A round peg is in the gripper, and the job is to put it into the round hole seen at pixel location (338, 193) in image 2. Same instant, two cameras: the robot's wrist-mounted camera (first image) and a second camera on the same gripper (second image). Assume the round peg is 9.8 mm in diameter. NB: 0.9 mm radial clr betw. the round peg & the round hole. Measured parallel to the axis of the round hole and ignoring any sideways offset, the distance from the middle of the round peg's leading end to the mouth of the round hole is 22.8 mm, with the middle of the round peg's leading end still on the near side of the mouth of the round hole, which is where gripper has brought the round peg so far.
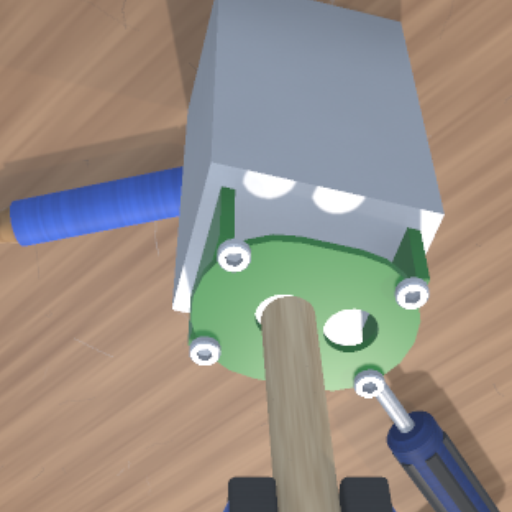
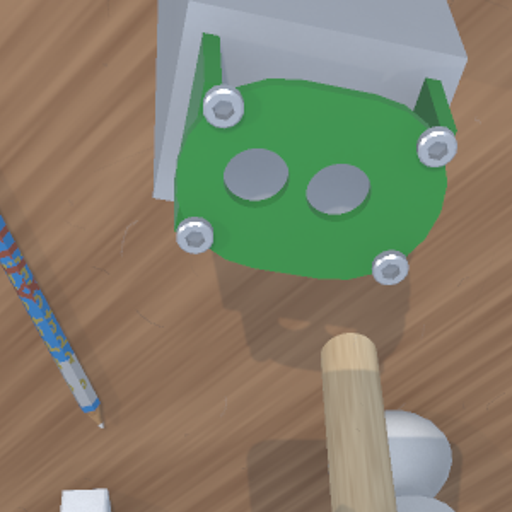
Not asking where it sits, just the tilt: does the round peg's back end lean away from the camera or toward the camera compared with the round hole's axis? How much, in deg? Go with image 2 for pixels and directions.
1 degree toward
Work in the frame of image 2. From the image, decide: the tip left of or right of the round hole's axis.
Left
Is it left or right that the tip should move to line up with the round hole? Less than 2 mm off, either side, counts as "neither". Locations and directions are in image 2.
Right
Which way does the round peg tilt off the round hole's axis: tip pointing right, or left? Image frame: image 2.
Right
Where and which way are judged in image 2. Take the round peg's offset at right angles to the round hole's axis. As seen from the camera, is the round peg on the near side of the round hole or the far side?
far
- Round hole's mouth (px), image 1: [282, 317]
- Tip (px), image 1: [288, 317]
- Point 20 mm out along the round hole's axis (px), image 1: [284, 381]
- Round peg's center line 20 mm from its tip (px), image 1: [295, 394]
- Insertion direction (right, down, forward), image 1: [0.04, -0.73, 0.68]
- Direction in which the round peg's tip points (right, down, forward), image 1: [0.00, -0.74, 0.67]
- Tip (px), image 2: [348, 355]
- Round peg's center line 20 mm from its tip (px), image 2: [356, 434]
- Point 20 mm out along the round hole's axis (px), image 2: [350, 261]
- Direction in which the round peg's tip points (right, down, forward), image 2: [0.00, -0.74, 0.67]
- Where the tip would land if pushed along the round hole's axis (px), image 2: [336, 276]
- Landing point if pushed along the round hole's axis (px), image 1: [285, 244]
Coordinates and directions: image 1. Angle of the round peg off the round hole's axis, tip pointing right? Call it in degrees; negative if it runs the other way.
-2
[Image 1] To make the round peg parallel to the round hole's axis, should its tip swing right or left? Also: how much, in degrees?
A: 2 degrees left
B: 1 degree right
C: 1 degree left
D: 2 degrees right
D
